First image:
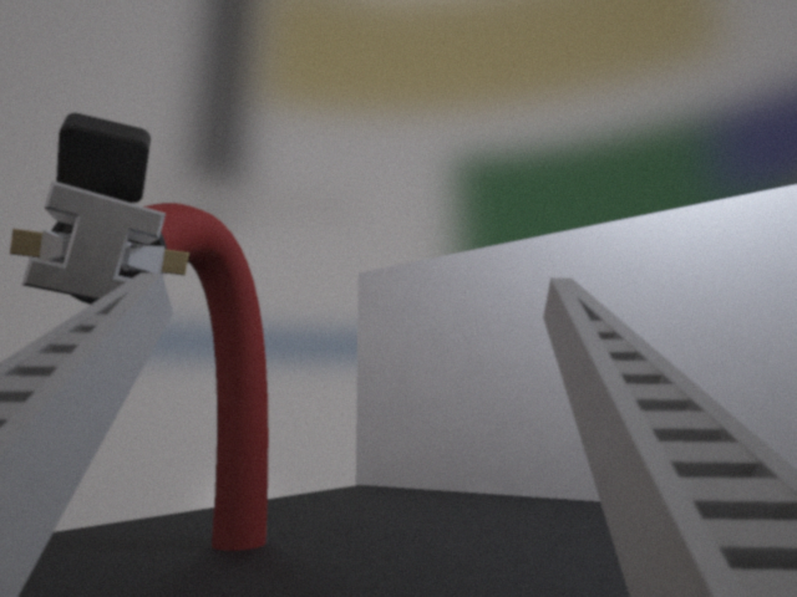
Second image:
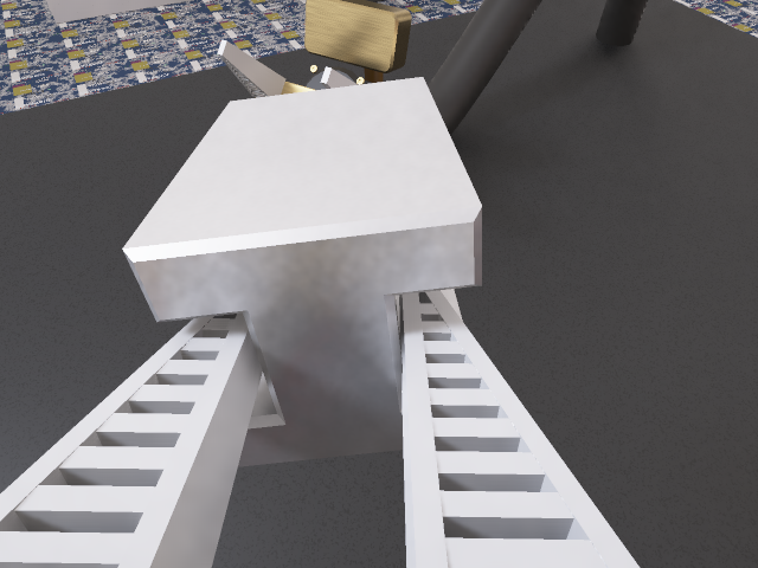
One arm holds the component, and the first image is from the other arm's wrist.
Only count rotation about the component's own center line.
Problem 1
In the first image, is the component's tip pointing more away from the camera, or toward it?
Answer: toward
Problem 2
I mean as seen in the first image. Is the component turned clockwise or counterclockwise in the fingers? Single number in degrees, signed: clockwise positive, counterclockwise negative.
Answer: 6.8
